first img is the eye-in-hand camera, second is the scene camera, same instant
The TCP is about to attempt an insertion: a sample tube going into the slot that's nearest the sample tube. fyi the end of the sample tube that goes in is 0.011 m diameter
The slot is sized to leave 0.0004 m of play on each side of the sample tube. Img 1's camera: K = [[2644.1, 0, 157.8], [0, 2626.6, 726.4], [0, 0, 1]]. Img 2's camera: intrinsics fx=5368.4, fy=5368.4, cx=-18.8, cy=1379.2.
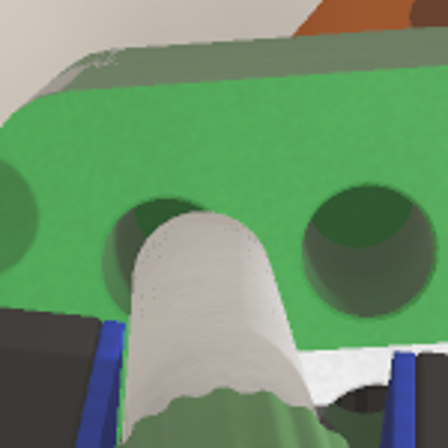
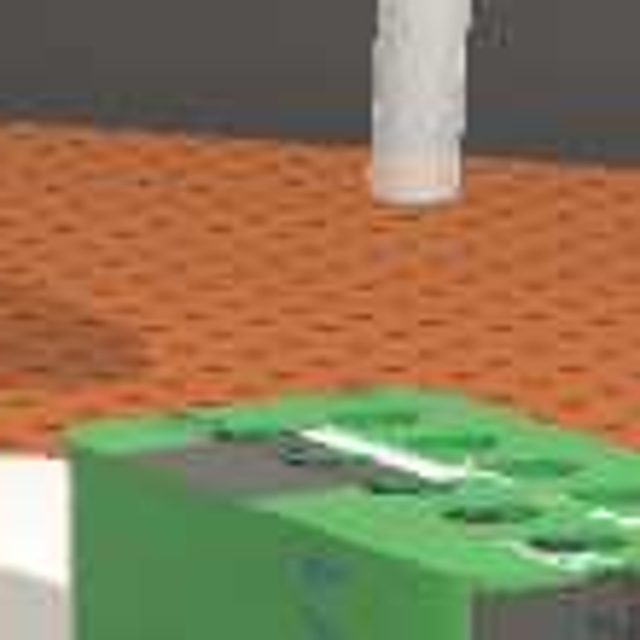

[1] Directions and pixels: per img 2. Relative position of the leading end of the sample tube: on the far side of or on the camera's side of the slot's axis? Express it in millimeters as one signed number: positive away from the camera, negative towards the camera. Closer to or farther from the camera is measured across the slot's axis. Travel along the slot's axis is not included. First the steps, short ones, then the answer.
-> Tip at (413,195), slot at (374,417)
Gap along the axis ≈ 28.3 mm
Pushed straight in, it lands at (410,420)
Its miss has a component of 3.8 px towards the camera
Scale that way ≈ 1.61 px/mm
Offset = 3.8 / 1.61 = 2.4 mm
Answer: -2.4

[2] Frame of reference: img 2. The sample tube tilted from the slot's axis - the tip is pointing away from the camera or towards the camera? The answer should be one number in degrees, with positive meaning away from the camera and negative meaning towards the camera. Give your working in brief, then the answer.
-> If it were straight, the sample tube would be seen about 81° from end-on
It's seen about 78° from end-on
Its tail end leans 81 - 78 = 3° towards the camera, so its tip points away from the camera
Answer: 3

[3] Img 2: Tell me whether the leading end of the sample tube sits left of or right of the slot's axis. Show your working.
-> Tip at (413,195), slot at (374,417)
Gap along the axis ≈ 28.3 mm
Pushed straight in, it lands at (410,420)
Its miss has a component of 36.7 px right
Scale that way ≈ 7.91 px/mm
Offset = 36.7 / 7.91 = 4.6 mm
Answer: right
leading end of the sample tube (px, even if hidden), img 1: (202,279)
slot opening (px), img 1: (166,265)
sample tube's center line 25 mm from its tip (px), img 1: (207,328)
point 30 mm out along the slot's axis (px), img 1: (147,320)
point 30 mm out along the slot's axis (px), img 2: (376,177)
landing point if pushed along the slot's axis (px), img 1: (214,232)
